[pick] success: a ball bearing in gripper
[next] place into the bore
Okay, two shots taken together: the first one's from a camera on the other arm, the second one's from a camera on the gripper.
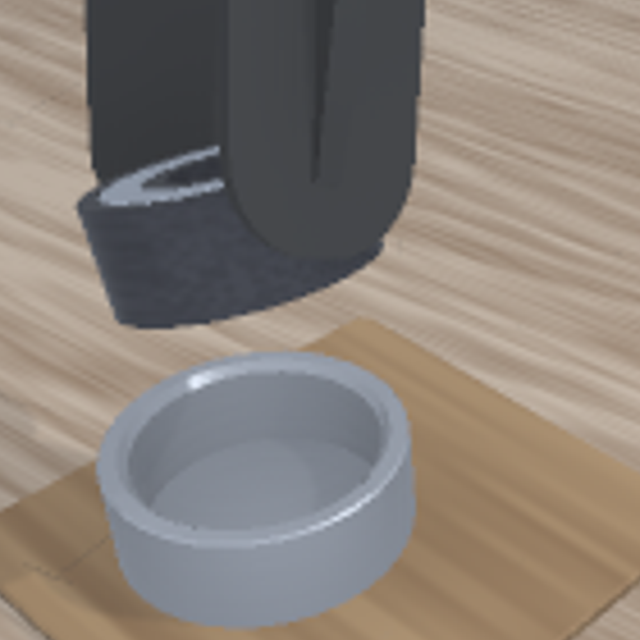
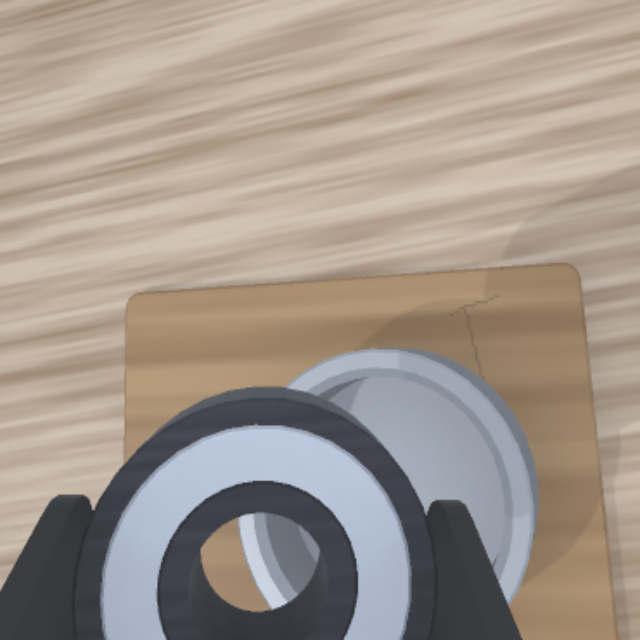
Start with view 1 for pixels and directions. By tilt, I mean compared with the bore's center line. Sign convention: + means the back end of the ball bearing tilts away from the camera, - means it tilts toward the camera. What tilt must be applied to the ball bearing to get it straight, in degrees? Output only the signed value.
-18
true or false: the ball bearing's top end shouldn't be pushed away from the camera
true
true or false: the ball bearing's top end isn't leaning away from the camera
false
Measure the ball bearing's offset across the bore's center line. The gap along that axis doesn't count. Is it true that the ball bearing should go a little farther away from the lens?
Yes
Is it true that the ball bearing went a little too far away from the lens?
No
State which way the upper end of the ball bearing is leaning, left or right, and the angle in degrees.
Left, 8 degrees
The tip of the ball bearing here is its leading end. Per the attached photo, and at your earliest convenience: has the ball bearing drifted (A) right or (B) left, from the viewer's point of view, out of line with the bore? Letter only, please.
A
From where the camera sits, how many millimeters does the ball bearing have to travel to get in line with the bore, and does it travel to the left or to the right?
2.4 mm, to the left
